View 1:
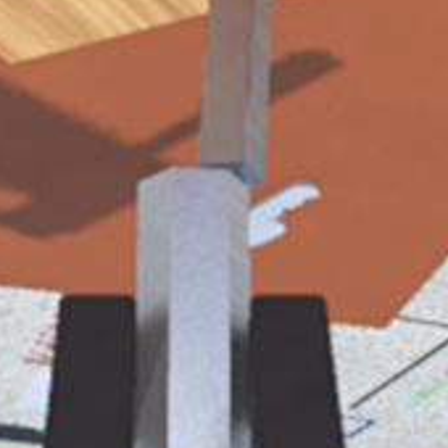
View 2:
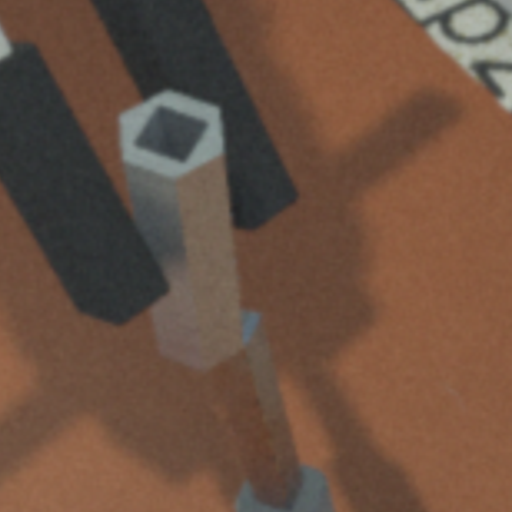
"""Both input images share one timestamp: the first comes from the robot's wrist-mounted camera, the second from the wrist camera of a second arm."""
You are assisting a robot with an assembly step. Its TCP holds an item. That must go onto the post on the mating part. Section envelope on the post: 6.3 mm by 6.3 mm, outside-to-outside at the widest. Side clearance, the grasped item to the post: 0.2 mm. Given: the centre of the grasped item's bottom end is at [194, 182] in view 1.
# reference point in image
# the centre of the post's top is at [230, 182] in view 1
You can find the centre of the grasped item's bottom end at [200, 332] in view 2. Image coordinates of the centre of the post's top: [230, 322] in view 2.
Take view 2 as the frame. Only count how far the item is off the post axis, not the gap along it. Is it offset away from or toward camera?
Toward
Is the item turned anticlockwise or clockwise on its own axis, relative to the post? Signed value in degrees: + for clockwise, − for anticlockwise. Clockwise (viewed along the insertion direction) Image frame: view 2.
1.6
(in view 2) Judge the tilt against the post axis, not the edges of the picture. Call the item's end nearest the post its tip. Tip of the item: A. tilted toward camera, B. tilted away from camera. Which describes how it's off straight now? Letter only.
B
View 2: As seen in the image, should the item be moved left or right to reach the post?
Right
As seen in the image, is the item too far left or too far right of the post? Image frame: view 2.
Too far left
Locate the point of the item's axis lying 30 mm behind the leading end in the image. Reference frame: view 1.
[192, 440]
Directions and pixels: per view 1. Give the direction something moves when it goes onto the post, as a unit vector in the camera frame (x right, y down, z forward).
[0.05, -0.89, 0.45]
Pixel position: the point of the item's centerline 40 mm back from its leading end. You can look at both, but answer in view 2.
[172, 138]
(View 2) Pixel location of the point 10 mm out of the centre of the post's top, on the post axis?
[217, 277]
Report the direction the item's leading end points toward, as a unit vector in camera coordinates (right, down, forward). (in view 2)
[-0.06, 0.48, 0.88]
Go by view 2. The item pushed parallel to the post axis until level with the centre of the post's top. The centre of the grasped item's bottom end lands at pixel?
[201, 336]
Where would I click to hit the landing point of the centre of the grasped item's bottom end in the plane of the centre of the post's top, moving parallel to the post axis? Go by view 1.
[194, 176]
